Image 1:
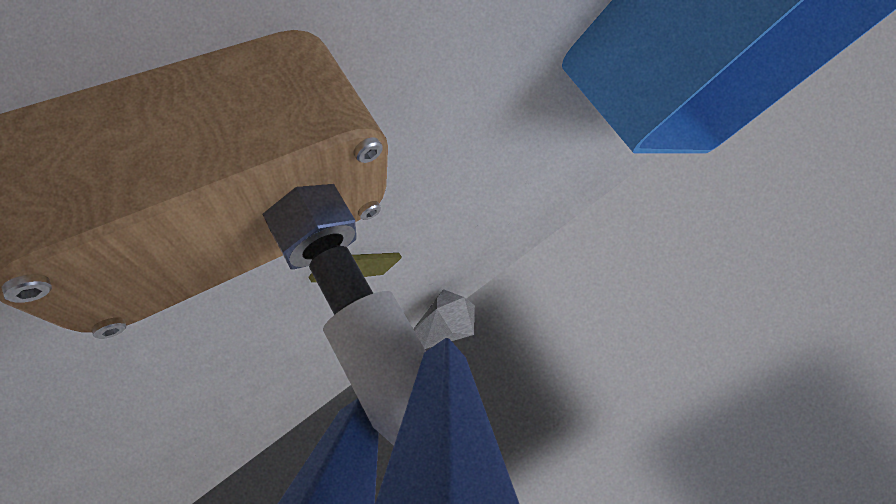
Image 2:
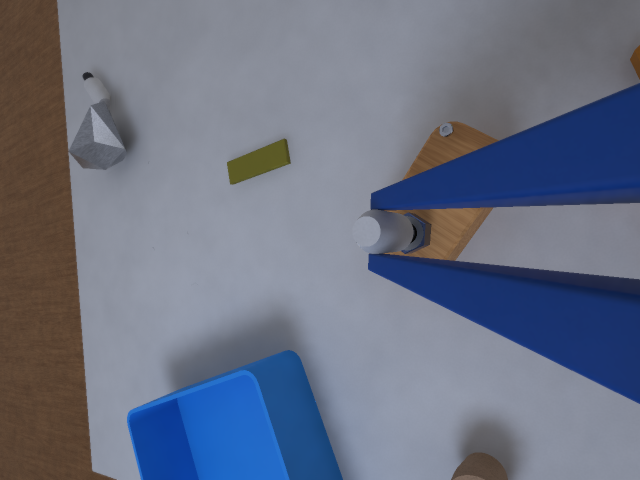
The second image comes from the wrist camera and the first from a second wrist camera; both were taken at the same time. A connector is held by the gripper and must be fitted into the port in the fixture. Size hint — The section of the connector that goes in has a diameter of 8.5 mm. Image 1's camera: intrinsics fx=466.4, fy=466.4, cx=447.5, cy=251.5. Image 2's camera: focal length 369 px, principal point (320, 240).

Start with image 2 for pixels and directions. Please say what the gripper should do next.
It's lined up and straight, so guide it straight in.
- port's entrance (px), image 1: (323, 246)
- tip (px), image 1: (326, 253)
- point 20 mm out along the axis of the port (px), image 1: (370, 331)
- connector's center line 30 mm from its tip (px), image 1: (399, 385)
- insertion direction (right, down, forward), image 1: [-0.52, -0.81, 0.27]
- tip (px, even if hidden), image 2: (405, 232)
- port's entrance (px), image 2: (406, 233)
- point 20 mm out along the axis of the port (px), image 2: (389, 232)
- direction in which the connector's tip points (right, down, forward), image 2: [0.50, -0.01, 0.87]
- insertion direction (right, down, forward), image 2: [0.51, -0.01, 0.86]
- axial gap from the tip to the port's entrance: 1.7 mm
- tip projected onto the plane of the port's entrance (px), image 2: (406, 232)
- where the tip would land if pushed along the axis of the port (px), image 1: (322, 246)
